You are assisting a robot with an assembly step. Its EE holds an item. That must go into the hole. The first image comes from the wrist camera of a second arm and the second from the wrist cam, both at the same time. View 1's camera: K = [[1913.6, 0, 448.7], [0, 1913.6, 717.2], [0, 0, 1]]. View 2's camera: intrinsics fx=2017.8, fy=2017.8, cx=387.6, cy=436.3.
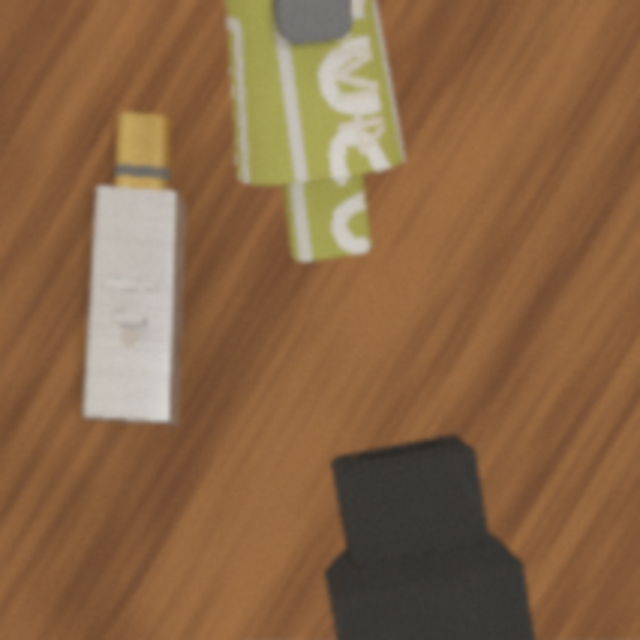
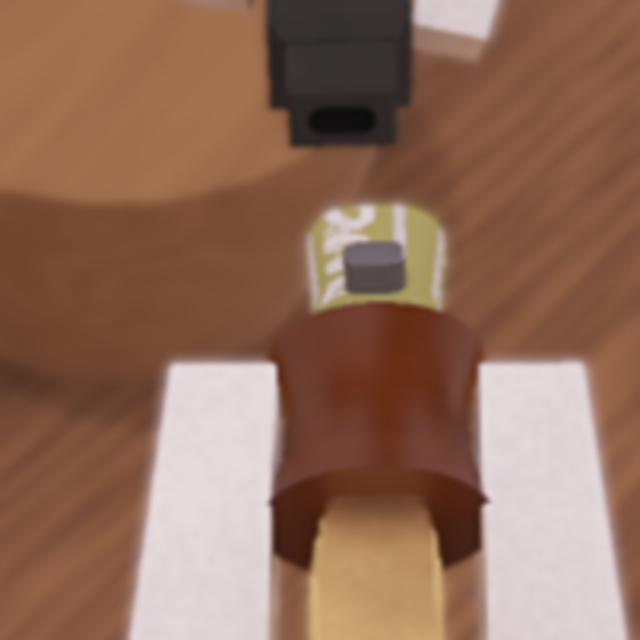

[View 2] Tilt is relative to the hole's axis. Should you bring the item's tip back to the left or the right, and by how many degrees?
The left, 2°
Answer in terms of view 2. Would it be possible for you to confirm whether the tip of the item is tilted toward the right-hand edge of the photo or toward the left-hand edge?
It is tilted toward the right-hand edge.
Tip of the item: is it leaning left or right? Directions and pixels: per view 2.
Right.
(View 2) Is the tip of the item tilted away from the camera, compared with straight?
Yes
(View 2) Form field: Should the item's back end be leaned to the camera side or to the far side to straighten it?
The back end should be leaned 10° to the far side.
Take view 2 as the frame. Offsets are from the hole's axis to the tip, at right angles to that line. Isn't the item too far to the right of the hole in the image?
Yes
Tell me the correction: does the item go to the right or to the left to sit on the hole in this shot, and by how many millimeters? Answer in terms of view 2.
To the left, 2.0 millimeters
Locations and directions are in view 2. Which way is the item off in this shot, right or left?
It's off to the right.
